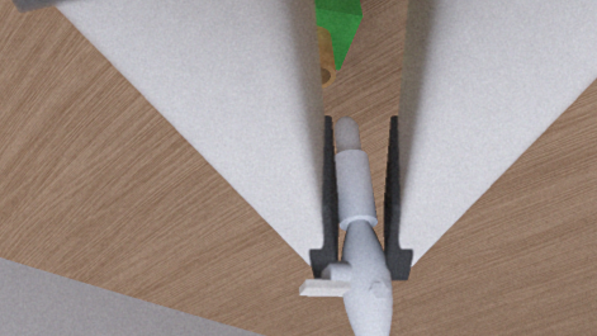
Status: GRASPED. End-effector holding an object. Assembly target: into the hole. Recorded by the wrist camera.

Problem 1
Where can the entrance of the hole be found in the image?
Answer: (317, 76)
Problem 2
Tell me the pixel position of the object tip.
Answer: (345, 120)
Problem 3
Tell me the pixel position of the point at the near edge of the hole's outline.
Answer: (316, 67)
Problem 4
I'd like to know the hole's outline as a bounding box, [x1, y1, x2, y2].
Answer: [304, 67, 330, 85]
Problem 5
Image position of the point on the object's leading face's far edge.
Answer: (345, 125)
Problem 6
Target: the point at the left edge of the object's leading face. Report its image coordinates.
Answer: (337, 121)
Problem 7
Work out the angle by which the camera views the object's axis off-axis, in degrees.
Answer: 54°
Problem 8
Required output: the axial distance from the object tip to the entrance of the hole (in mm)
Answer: 11.7 mm
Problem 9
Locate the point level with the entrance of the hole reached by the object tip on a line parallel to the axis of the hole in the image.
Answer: (340, 87)
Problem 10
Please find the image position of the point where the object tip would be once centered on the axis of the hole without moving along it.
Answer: (321, 110)
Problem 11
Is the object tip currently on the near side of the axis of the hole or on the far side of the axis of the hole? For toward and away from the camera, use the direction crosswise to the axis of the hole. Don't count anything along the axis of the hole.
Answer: far side
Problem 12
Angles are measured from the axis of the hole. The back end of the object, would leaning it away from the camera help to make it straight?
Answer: No
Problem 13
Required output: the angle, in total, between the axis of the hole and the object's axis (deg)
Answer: 5°
